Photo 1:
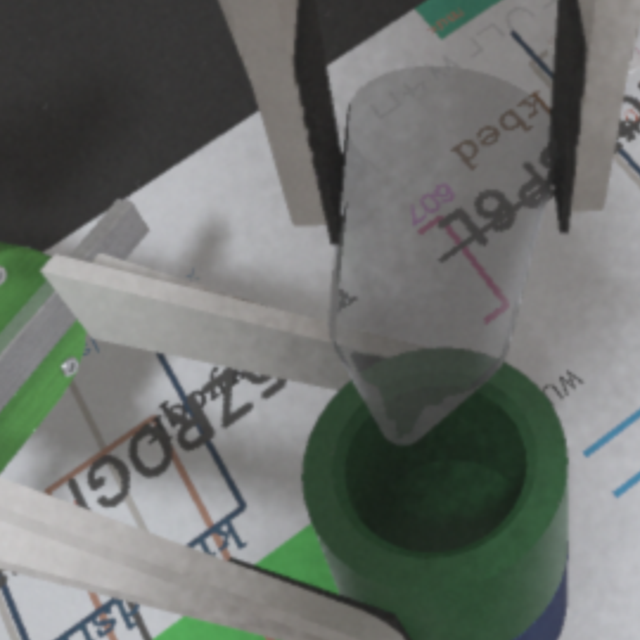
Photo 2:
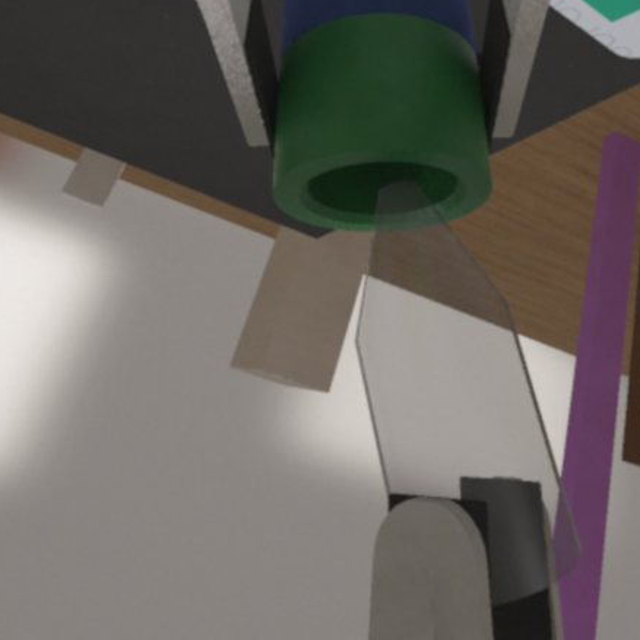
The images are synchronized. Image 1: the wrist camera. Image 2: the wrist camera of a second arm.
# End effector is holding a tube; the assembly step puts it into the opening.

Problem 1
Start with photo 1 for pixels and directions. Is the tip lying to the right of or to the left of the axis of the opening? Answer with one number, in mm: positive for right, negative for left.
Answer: -4.3
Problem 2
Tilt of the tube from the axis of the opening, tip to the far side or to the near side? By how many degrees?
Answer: 4 degrees to the near side
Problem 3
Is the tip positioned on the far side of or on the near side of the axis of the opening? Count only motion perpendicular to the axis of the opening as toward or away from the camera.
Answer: Far side
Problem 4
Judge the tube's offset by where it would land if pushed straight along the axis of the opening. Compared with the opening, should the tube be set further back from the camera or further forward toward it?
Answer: Further forward
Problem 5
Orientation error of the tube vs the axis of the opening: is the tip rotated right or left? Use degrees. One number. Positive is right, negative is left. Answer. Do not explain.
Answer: -14
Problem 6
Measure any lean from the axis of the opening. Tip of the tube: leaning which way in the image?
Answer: Left
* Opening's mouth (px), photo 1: (434, 458)
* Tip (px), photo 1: (402, 427)
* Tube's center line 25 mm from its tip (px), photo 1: (419, 328)
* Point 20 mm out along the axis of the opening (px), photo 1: (422, 394)
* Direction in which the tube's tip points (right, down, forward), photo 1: [-0.15, 0.77, 0.62]
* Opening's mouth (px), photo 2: (382, 196)
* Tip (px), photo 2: (397, 186)
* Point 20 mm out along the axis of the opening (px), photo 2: (386, 294)
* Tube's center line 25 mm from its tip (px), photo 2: (430, 316)
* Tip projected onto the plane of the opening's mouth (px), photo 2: (397, 182)
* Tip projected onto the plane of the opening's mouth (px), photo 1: (403, 430)
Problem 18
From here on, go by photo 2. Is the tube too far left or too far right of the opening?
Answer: right
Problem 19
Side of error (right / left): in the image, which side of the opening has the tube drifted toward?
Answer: Right
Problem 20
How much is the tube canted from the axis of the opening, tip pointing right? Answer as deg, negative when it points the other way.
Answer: -11
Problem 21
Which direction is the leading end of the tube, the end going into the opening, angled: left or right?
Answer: left
